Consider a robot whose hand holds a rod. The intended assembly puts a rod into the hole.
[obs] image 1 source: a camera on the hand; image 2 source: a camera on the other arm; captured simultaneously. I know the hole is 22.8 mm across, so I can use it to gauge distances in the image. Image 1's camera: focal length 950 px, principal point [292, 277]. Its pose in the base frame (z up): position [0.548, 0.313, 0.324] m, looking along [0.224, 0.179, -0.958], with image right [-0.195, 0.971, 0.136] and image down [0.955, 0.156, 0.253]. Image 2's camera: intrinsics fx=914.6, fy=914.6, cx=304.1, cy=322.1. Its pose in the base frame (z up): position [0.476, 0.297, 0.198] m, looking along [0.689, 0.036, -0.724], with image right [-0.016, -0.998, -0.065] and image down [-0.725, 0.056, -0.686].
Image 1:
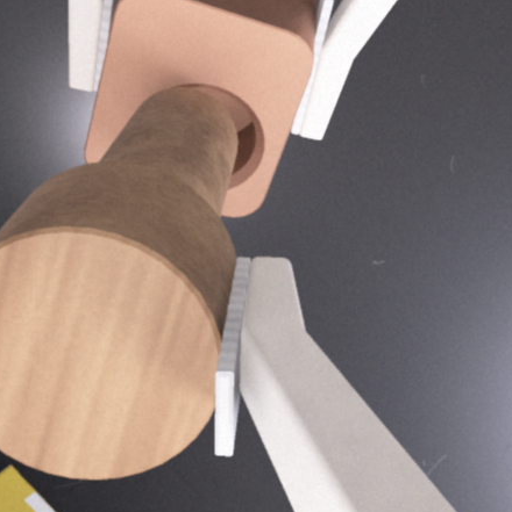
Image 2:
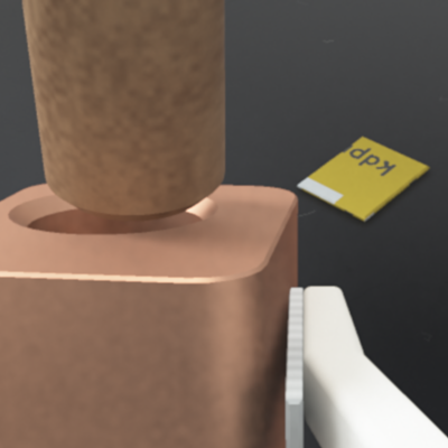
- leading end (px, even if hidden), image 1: [184, 139]
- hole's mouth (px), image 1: [200, 140]
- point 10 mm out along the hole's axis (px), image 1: [195, 167]
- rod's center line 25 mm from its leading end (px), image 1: [167, 174]
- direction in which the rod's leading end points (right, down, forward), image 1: [0.01, -0.39, 0.92]
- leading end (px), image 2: [137, 184]
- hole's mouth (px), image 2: [115, 209]
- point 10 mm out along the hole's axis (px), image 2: [110, 131]
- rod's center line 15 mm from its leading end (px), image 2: [129, 71]
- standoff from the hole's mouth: 4 mm
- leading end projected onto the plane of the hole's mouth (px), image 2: [138, 212]
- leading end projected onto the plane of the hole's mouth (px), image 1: [186, 130]

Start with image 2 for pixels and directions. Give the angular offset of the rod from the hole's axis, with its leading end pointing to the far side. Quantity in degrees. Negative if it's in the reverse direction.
17

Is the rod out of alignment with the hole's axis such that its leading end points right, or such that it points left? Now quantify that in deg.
1° right

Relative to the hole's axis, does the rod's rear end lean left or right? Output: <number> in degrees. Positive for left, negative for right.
1

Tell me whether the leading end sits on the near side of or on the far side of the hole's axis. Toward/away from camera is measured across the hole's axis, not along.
near side

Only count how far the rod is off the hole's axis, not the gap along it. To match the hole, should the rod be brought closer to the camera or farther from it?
Farther
